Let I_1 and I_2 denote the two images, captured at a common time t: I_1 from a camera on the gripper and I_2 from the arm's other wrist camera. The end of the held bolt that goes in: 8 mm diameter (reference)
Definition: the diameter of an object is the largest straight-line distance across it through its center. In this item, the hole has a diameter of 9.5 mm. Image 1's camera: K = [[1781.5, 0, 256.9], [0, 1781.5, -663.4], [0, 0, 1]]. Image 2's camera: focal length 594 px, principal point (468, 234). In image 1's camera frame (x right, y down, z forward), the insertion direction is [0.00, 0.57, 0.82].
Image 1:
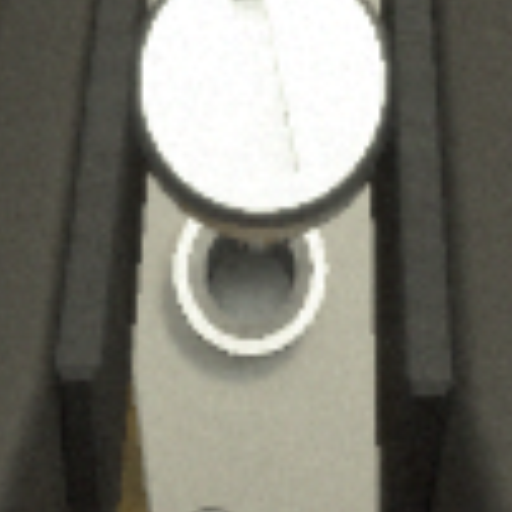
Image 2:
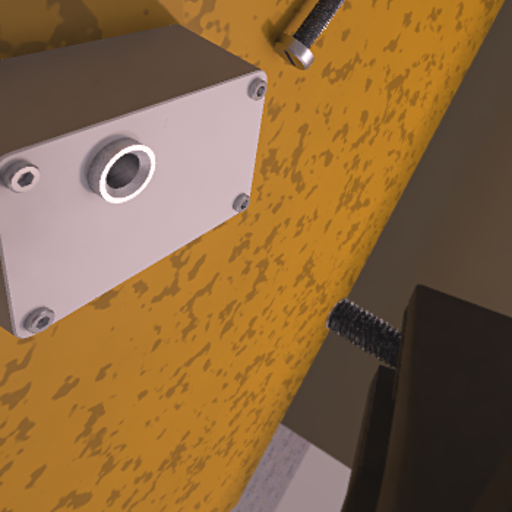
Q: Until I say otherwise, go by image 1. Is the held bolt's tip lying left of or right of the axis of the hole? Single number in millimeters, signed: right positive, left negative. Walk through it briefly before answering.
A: Tip at (260, 194), hole at (250, 267)
Gap along the axis ≈ 61.4 mm
Pushed straight in, it lands at (257, 299)
Its miss has a component of 7.4 px right
Scale that way ≈ 9.77 px/mm
Offset = 7.4 / 9.77 = 0.8 mm
Answer: +0.8
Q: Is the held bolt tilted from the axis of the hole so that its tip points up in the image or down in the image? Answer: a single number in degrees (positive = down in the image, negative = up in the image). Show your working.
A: Tip at (260, 194)
30 mm back along its center line: (262, 107)
If it were straight, that would be at (263, 105)
The difference has a component of 1.0 px down in the image
At about 17.87 px/mm, that's 1.0 / 17.87 = 0.1 mm
Its back end leans asin(0.1 / 30) = 0° that way
Answer: 0
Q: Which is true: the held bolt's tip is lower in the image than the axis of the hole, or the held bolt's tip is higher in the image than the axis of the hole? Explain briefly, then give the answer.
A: Tip at (260, 194), hole at (250, 267)
Gap along the axis ≈ 61.4 mm
Pushed straight in, it lands at (257, 299)
Its miss has a component of 32.0 px down in the image
Scale that way ≈ 10.99 px/mm
Offset = 32.0 / 10.99 = 2.9 mm
Answer: lower
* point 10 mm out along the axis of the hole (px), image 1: (250, 253)
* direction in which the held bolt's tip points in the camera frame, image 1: [0.00, 0.57, 0.82]
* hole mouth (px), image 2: (128, 174)
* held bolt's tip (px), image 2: (335, 312)
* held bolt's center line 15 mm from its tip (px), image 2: (393, 347)
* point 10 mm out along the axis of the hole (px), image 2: (161, 194)
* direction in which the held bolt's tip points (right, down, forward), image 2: [-0.86, -0.48, 0.15]
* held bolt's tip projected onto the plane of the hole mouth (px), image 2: (118, 179)
